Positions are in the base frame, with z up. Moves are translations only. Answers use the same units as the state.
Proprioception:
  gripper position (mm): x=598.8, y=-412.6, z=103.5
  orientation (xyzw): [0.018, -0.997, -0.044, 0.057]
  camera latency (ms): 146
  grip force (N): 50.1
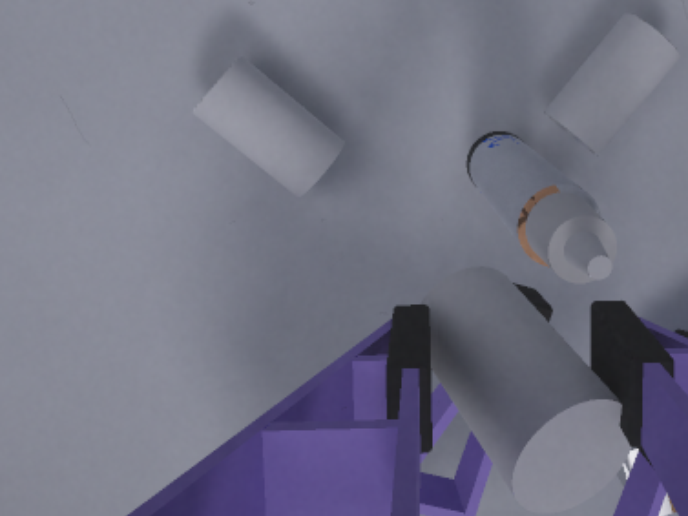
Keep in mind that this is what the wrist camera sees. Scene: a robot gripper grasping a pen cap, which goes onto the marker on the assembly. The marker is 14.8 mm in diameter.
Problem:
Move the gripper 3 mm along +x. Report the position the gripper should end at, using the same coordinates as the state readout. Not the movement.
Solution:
x=601.8, y=-412.6, z=103.5
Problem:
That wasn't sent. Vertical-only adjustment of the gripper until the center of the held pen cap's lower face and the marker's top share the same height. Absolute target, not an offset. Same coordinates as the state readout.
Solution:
x=598.8, y=-412.6, z=98.1
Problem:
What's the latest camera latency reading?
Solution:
146 ms
